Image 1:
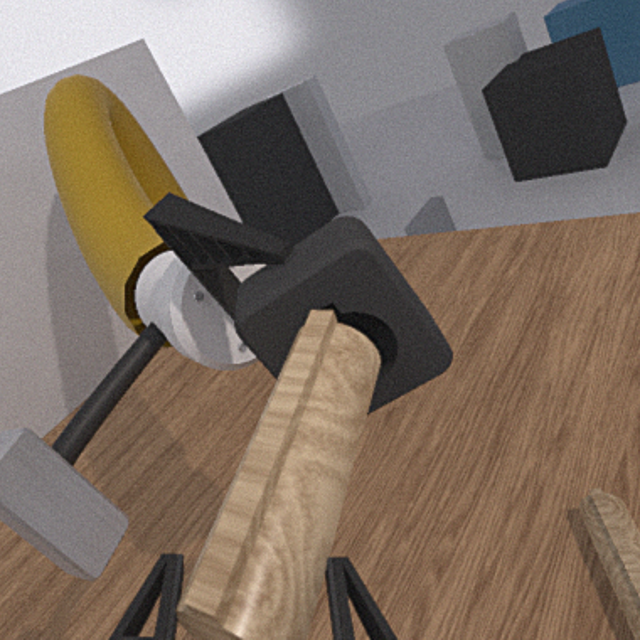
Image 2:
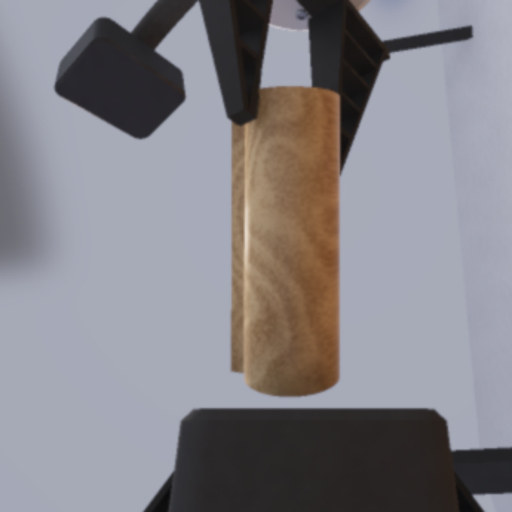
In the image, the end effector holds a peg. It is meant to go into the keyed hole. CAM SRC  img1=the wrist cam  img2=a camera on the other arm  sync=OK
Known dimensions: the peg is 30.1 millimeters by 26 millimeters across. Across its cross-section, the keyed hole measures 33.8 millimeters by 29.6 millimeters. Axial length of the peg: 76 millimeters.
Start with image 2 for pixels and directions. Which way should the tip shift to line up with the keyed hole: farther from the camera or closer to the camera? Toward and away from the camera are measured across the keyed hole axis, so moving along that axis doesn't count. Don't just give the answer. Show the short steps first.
Image 2: tip at [292, 375], keyed hole at [324, 412]
Image 1: tip at [337, 351], keyed hole at [351, 351]
Let g be the gap along the axis, d the offset away from image 2's camera, and s the offset to the right in image 2
s ≈ -8.8 mm
In image 2 it looks 9.1 mm out along the axis: 1.0 g - 0.03 d = 9.1
In image 1 it looks -4.3 mm across the axis (right is positive): 0.94 d + 0.35 s = -4.3
Solving: g = 9.1 mm, d = -1.3 mm
=> farther
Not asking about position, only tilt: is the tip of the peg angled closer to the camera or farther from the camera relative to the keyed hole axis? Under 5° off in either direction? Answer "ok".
farther
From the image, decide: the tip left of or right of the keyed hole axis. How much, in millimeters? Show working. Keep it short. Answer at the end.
Tip at [292, 375], keyed hole at [324, 412]
Gap along the axis ≈ 9.0 mm
Pushed straight in, it lands at [291, 412]
Its miss has a component of 33.2 px left
Scale that way ≈ 3.77 px/mm
Offset = 33.2 / 3.77 = 8.8 mm
=> left, 8.8 mm
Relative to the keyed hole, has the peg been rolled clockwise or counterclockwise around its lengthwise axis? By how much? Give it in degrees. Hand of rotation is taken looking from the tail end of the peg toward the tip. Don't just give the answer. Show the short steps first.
Across its tip, its midline runs from [243, 368] to [345, 383]
Matched to the keyed hole, that would run from [237, 375] to [347, 375]
So it's rolled about 20° clockwise
=> clockwise, 20°
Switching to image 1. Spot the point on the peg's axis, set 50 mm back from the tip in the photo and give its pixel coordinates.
[279, 515]
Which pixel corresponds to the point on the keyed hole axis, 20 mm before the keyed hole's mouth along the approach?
[363, 393]
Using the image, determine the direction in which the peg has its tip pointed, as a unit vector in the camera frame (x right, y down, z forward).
[0.40, -0.58, 0.71]
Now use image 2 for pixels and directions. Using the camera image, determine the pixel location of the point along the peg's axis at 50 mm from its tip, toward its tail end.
[292, 192]
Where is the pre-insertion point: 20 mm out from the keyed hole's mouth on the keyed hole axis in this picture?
[323, 334]
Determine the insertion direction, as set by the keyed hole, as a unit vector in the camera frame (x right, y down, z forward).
[0.00, 0.88, -0.48]
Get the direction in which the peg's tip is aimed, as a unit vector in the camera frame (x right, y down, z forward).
[0.00, 1.00, -0.01]
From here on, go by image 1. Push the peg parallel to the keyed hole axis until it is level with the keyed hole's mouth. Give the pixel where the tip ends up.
[333, 335]
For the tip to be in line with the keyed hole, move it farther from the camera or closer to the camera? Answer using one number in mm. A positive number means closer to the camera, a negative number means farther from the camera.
-7.7
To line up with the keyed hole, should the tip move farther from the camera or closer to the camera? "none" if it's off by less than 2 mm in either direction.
farther
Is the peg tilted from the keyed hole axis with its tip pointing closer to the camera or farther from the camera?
closer
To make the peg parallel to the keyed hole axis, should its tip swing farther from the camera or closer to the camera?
farther
